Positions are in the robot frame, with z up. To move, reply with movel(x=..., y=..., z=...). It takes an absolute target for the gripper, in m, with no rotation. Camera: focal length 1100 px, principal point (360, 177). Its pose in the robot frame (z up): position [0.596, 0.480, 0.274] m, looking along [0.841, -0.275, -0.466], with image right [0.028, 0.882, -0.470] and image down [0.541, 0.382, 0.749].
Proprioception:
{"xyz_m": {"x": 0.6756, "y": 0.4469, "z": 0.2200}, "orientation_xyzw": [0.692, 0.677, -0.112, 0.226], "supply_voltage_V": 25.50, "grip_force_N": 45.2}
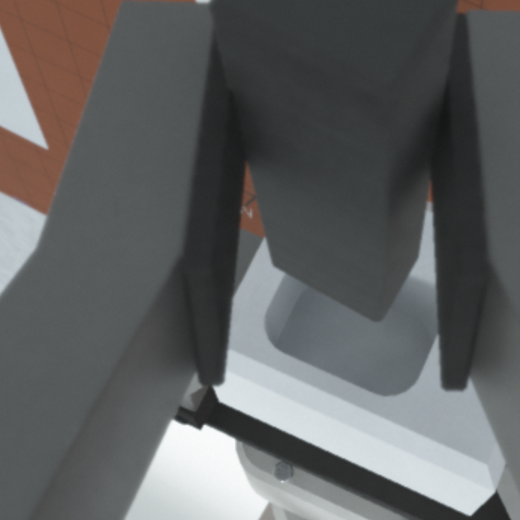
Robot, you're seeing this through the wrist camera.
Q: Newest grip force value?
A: 45.2 N

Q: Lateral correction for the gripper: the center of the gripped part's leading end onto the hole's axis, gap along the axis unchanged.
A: movel(x=0.6757, y=0.4484, z=0.2190)
